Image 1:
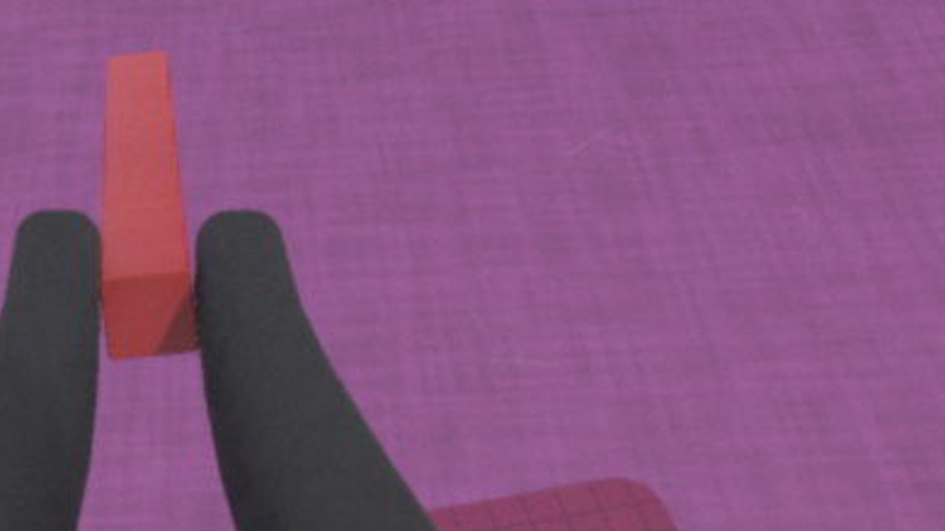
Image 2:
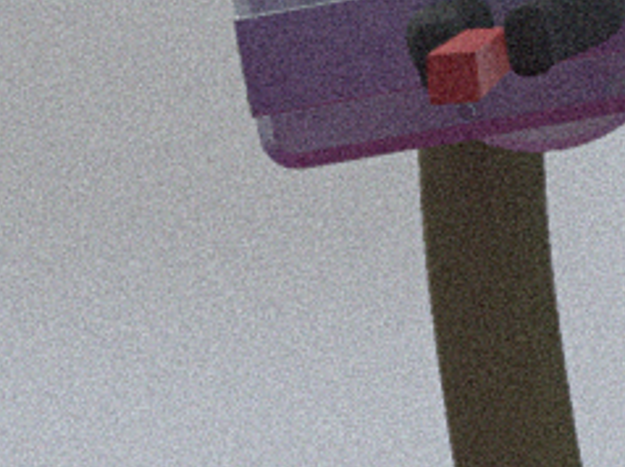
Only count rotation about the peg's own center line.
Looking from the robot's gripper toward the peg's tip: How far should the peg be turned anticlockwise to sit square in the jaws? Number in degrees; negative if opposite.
-6.8
